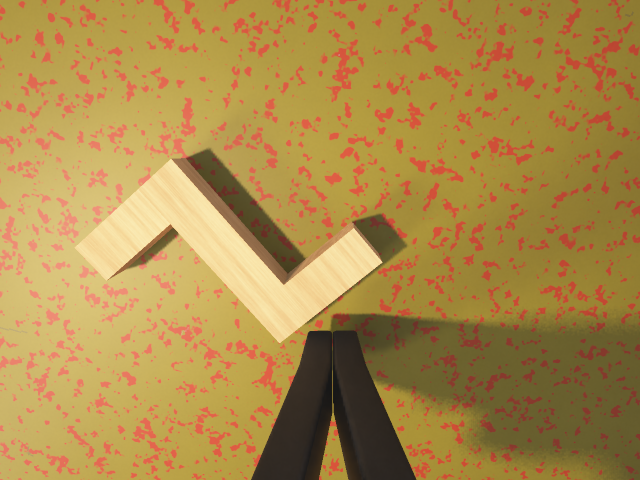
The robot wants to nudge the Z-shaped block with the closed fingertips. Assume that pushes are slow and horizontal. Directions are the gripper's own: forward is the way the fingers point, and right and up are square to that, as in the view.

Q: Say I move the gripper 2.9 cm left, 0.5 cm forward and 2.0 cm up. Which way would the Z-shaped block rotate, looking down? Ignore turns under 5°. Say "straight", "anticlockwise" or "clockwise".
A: clockwise

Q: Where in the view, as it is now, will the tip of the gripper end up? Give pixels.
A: (249, 303)

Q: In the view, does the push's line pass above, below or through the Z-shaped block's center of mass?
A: Below it

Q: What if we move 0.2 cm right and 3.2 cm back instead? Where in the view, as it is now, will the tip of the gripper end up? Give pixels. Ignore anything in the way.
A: (338, 429)
